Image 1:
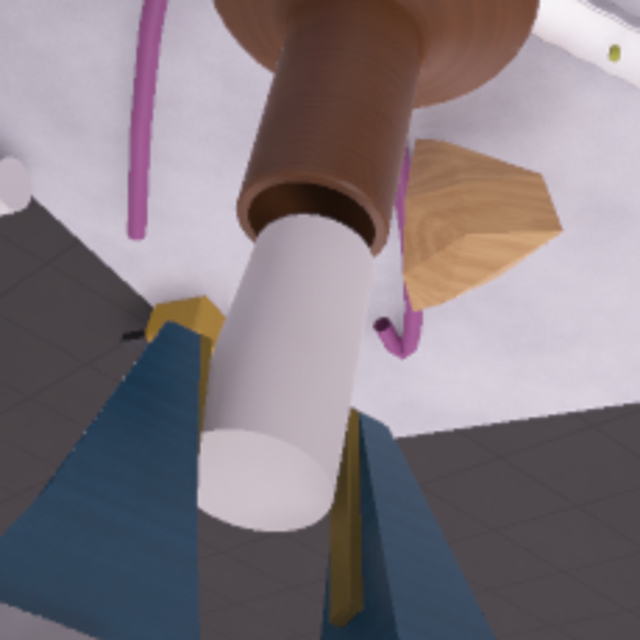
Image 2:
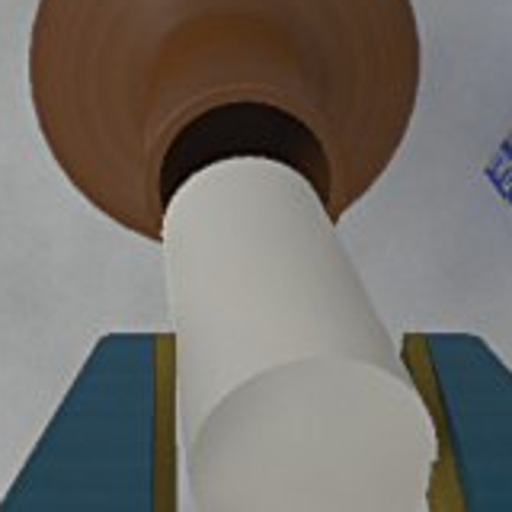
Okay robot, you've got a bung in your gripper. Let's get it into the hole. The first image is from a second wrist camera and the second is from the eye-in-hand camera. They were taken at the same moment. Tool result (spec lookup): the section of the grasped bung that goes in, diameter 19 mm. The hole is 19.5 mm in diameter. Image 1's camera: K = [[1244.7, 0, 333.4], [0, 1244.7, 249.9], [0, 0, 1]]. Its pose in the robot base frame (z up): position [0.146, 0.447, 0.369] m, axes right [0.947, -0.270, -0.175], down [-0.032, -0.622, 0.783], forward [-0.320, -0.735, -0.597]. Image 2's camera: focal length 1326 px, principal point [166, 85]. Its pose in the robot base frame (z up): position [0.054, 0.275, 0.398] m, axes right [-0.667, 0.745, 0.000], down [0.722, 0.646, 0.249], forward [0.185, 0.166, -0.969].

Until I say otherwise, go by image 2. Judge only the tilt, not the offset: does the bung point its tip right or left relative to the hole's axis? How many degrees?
4° left

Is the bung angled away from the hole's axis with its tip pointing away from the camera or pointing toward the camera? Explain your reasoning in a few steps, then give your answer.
If it were straight, the bung would be seen about 21° from end-on
It's seen about 29° from end-on
Its rear end leans 29 - 21 = 8° away from the camera, so its tip points toward the camera
=> Toward

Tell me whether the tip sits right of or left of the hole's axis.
Left

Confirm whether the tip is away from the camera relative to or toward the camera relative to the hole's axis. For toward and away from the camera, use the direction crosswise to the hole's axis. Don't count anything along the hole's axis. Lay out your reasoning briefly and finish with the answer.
Image 2: tip at [243, 231], hole at [244, 184]
Image 1: tip at [313, 260], hole at [311, 225]
Let g be the gap along the axis, d the offset away from image 2's camera, and s the offset to the right in image 2
s ≈ -1.0 mm
In image 2 it looks 5.0 mm out along the axis: 0.32 g + 0.95 d + 0.01 s = 5.0
In image 1 it looks 4.9 mm out along the axis: 0.79 g - 0.59 d - 0.14 s = 4.9
Solving: g = 8.0 mm, d = 2.6 mm
=> Away
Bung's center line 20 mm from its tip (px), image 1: [285, 363]
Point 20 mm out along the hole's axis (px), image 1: [284, 335]
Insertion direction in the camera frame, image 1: [0.18, -0.78, 0.60]
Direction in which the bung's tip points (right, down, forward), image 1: [0.18, -0.68, 0.71]
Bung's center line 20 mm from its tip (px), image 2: [273, 332]
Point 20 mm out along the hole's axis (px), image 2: [256, 249]
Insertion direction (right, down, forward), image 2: [0.00, -0.25, 0.97]
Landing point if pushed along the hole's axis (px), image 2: [239, 206]
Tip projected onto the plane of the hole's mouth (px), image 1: [323, 218]

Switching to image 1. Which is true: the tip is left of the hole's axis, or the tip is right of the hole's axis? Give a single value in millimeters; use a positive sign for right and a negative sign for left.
+1.6

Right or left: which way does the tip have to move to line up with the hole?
Left

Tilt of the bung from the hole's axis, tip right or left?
Right

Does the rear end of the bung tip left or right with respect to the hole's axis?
Left
